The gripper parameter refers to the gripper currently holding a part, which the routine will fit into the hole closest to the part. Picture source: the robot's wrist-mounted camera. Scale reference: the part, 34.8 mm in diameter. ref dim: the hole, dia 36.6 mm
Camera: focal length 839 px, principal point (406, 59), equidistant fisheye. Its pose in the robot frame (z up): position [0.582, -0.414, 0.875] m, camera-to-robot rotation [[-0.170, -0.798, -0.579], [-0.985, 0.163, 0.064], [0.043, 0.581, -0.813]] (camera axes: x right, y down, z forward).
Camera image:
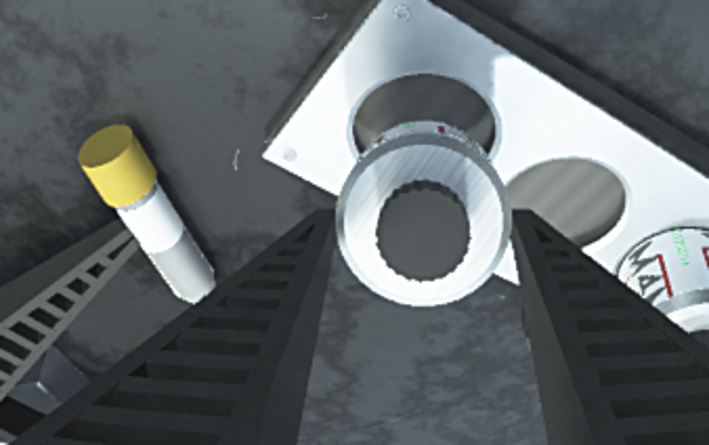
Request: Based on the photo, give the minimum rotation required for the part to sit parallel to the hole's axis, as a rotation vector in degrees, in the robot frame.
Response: [-5, -32, 2]

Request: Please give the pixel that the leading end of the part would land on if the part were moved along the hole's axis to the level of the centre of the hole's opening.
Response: (424, 140)

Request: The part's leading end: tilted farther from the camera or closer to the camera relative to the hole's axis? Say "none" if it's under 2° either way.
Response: Farther

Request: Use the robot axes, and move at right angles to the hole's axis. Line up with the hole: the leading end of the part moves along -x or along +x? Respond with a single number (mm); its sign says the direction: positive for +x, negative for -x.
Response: 1.6

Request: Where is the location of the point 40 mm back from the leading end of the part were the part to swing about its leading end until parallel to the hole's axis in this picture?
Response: (423, 325)

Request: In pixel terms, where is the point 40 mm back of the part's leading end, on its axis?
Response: (423, 227)

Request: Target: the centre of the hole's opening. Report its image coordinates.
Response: (424, 135)

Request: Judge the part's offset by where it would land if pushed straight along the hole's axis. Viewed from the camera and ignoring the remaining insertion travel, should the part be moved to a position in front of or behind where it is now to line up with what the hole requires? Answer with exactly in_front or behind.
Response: in_front

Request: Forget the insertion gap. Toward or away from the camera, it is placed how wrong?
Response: Too far away from the camera

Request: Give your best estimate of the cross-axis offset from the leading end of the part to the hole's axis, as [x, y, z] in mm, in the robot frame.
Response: [1.6, -0.3, -0.1]

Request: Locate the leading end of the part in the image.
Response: (424, 193)

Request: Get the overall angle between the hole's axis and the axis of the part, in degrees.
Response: 33°
